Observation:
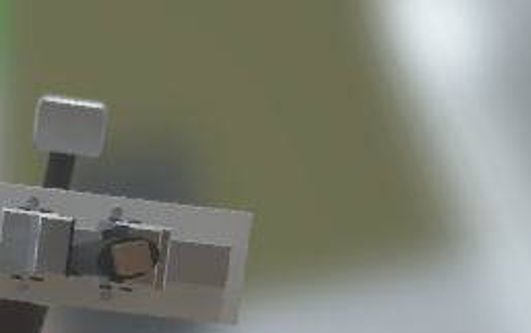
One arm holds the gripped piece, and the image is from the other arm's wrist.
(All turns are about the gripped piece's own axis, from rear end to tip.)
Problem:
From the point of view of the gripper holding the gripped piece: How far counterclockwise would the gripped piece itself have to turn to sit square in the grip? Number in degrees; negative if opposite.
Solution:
17.2
